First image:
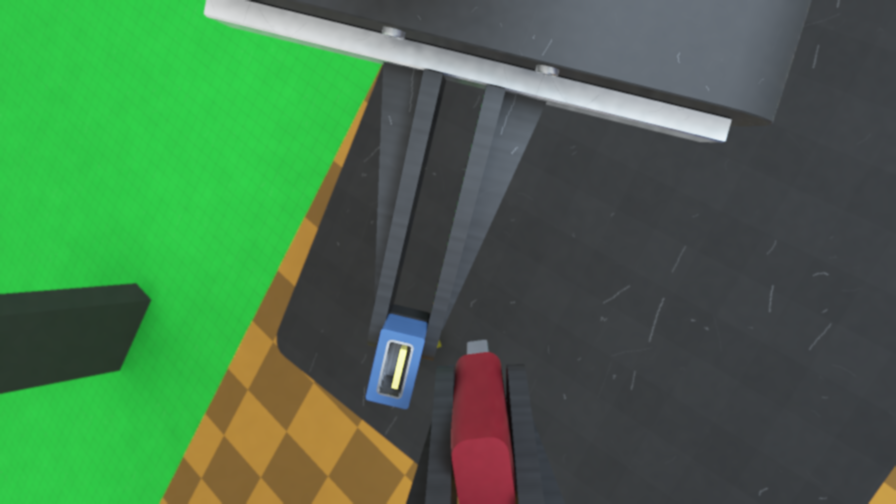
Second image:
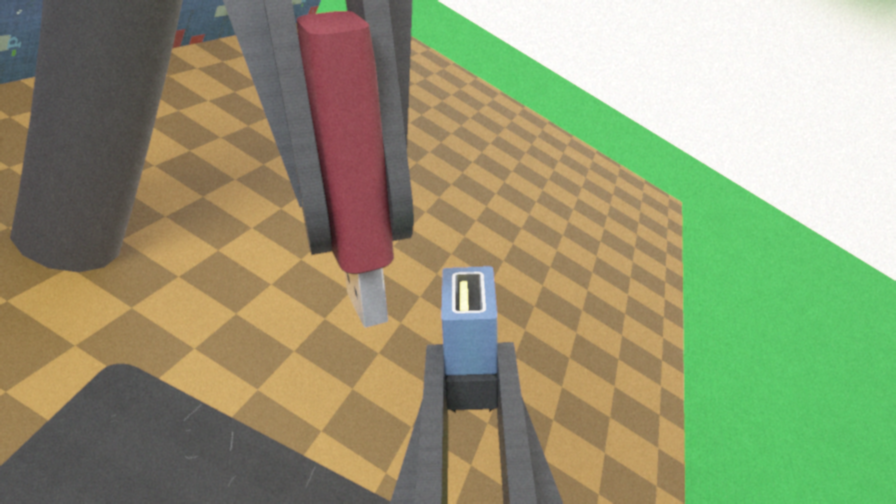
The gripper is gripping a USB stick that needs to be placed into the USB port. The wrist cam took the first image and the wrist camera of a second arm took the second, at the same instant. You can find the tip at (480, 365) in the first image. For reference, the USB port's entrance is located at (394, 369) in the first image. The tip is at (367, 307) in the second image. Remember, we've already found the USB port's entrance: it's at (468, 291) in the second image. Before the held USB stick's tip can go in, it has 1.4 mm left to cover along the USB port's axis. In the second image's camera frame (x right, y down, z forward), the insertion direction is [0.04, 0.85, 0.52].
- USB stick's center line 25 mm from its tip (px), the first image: (481, 410)
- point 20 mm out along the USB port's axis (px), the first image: (384, 403)
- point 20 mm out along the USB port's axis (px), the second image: (465, 199)
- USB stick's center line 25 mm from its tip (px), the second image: (352, 185)
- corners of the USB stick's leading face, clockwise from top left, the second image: (347, 294), (370, 288), (388, 322), (364, 329)
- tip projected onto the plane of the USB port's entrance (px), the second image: (368, 314)
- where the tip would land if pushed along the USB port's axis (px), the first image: (480, 363)
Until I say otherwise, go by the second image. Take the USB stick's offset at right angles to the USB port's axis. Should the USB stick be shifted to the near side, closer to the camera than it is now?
No
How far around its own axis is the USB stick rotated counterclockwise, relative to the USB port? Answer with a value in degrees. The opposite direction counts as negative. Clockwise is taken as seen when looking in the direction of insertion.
22
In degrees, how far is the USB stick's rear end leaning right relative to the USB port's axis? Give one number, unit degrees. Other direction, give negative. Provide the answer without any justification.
0
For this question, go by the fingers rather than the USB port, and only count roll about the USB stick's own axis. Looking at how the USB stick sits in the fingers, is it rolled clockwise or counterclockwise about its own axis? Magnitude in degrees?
counterclockwise, 6 degrees
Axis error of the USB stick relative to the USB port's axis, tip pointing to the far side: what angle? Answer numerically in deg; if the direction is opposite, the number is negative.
0
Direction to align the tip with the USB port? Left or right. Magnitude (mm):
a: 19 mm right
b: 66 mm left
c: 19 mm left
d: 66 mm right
a
